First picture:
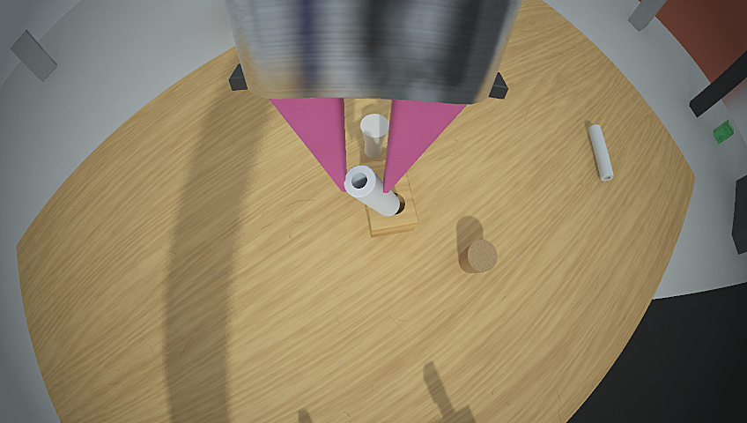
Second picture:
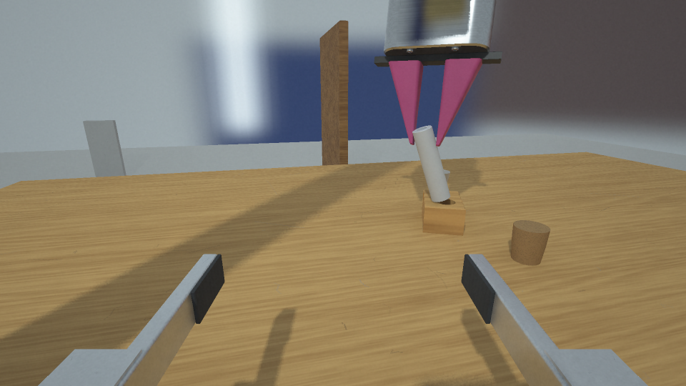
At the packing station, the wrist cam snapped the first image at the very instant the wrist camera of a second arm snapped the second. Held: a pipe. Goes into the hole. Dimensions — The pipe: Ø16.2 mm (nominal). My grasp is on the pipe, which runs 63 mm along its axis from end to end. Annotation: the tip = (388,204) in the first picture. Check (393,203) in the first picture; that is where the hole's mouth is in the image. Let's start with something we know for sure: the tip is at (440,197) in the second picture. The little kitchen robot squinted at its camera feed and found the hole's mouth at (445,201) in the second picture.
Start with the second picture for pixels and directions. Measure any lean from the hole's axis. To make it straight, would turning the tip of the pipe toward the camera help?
Yes
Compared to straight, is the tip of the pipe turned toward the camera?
No
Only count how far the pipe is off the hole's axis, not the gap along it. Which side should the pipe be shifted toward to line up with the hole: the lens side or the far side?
the far side
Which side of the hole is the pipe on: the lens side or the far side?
the lens side
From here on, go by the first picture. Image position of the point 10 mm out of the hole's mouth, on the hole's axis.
(395,198)
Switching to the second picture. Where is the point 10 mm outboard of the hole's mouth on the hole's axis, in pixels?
(446,190)
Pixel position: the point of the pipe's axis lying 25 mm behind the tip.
(433,171)
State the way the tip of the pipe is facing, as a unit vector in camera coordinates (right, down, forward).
[0.33, 0.90, 0.29]
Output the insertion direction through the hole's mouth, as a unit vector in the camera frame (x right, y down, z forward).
[0.00, 0.95, 0.30]
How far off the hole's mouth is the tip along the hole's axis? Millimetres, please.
3.7 mm
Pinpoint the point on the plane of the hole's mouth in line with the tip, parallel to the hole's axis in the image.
(440,201)
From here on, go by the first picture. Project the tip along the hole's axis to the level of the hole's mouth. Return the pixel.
(387,206)
